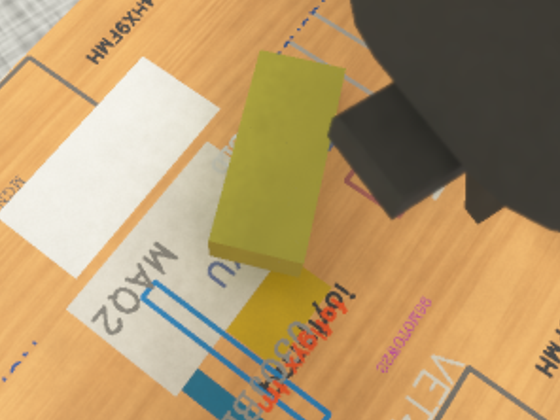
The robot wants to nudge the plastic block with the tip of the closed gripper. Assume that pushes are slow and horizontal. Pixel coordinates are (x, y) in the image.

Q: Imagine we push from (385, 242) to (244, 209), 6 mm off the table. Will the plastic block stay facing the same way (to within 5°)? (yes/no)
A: no
